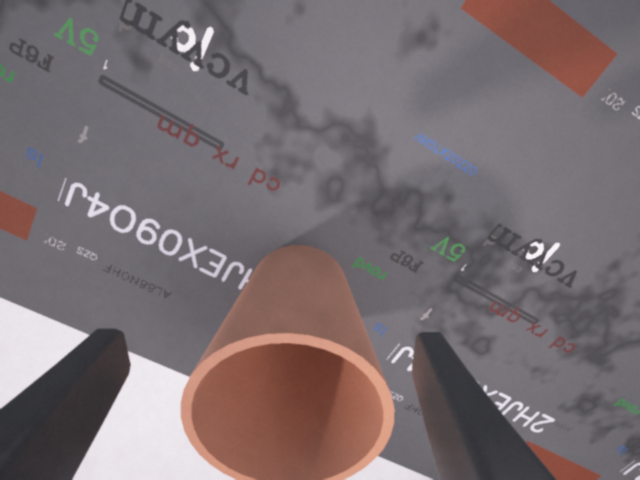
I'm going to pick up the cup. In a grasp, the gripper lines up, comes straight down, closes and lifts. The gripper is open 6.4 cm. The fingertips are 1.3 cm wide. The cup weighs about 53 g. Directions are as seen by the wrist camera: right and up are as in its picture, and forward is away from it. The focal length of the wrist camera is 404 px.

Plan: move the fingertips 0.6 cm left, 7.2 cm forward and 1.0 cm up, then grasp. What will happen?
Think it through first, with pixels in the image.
Open fingertips: (197, 277) and (356, 278)
Their height above the table: 3.8 cm
Way in: a finger hits the cup at (368, 366).
Answer: A finger hits the cup on the way in.

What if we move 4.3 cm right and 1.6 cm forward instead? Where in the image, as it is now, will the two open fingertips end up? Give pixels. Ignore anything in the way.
(320, 333) and (564, 335)

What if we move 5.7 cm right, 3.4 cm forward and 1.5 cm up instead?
(364, 271) and (571, 274)

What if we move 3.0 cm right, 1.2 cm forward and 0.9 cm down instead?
(270, 373) and (522, 376)

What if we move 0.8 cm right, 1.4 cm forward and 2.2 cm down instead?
(185, 420) and (433, 423)

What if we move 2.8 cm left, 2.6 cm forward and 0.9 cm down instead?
(73, 356) and (296, 358)
